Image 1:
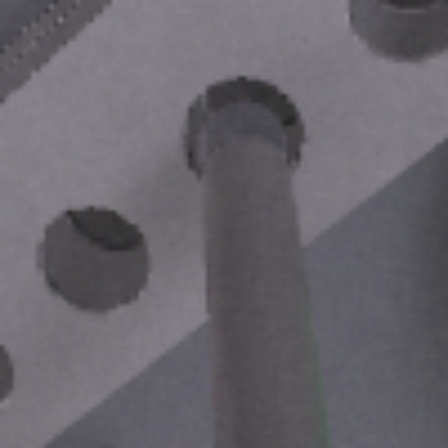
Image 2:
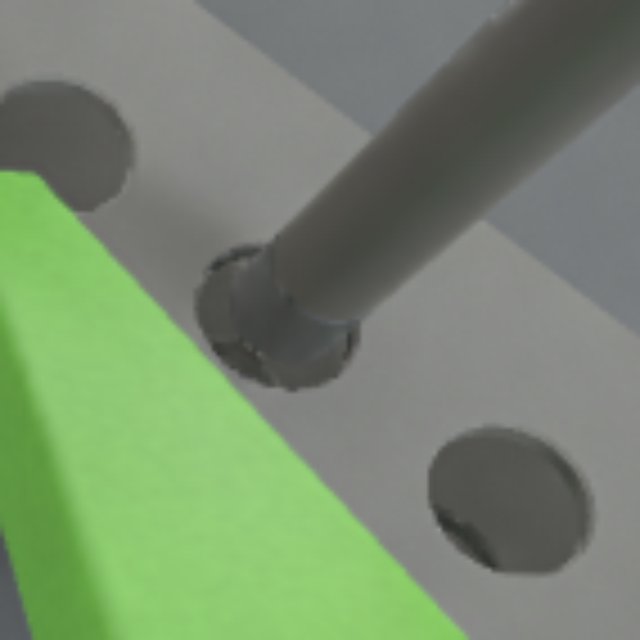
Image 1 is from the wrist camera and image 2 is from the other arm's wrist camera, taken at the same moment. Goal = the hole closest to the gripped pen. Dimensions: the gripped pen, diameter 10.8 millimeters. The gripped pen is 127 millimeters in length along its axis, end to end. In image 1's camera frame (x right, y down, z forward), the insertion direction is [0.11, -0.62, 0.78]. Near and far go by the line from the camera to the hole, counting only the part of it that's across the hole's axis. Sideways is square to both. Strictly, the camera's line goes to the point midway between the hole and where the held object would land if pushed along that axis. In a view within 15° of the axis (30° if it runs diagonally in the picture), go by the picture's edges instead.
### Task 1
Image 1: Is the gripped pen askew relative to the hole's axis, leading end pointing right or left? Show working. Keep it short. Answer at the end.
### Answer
Leading end at (242, 140)
50 mm back along its center line: (261, 333)
If it were straight, that would be at (202, 330)
The difference has a component of 58.1 px right
At about 9.8 px/mm, that's 58.1 / 9.8 = 5.9 mm
Its back end leans asin(5.9 / 50) = 7° that way, so its leading end points left
So: left
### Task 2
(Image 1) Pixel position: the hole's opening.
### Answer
(243, 139)
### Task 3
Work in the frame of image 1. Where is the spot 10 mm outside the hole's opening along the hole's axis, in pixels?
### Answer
(236, 171)
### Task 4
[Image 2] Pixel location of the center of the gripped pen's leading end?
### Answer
(282, 311)
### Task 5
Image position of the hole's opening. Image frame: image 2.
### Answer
(278, 315)
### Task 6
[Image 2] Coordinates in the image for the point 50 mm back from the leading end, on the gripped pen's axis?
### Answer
(520, 90)
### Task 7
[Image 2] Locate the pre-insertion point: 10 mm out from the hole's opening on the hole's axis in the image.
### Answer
(315, 266)
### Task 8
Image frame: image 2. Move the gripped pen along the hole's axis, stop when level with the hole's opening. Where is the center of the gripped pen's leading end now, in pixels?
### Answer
(279, 315)
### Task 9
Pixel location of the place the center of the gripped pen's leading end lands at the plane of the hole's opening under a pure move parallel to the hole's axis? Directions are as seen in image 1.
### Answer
(243, 138)
